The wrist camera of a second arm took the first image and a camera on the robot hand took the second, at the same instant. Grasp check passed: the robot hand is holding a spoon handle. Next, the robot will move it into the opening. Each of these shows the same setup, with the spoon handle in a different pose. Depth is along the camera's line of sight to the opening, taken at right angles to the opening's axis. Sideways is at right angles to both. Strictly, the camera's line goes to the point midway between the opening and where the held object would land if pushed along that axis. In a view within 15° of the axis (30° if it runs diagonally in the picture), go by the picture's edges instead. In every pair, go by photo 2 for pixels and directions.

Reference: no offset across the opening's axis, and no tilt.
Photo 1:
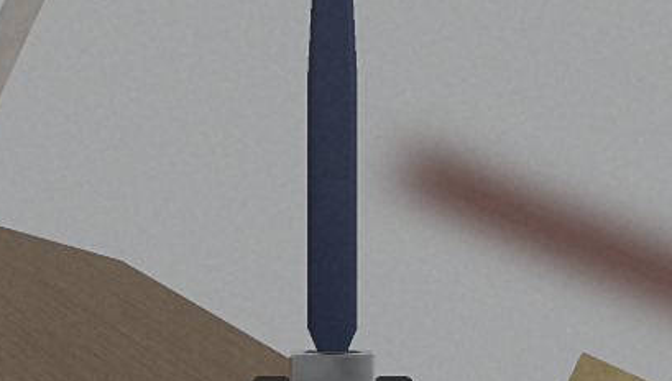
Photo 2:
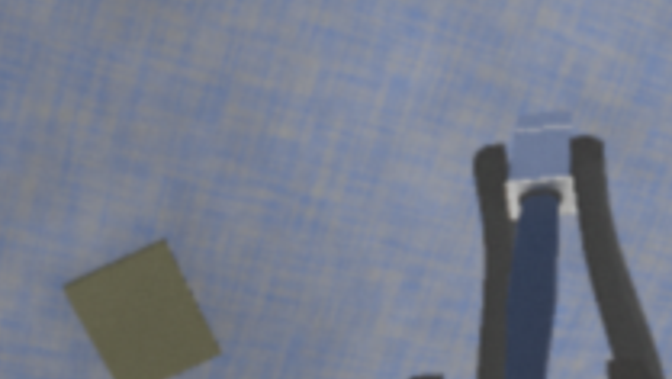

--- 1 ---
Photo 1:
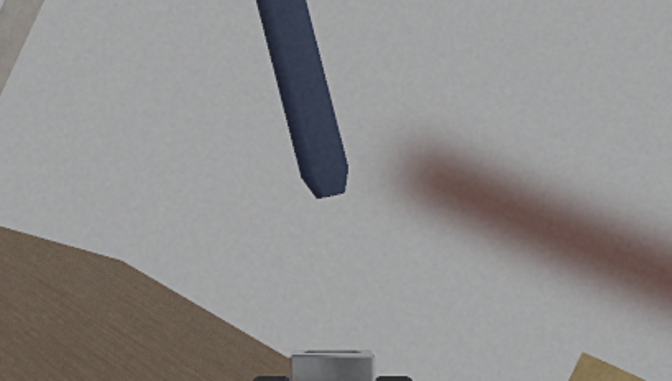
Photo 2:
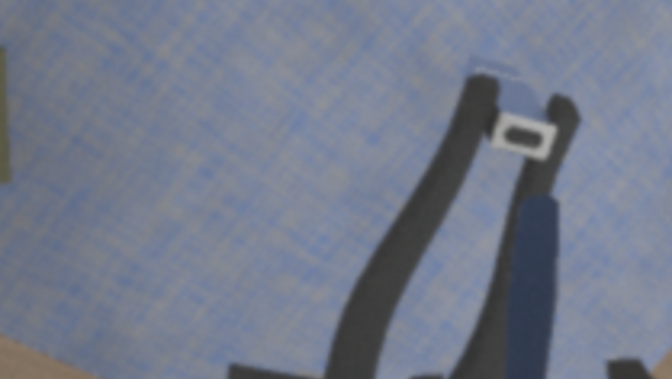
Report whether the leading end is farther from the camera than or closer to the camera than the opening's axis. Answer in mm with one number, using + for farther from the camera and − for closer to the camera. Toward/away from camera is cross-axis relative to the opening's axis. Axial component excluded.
3
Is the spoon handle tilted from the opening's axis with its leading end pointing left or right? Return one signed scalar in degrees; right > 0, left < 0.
11
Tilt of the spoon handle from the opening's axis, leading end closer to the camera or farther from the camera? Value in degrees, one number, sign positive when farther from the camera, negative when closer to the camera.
9
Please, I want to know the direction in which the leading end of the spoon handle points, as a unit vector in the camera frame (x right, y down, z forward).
[-0.01, -0.37, 0.93]
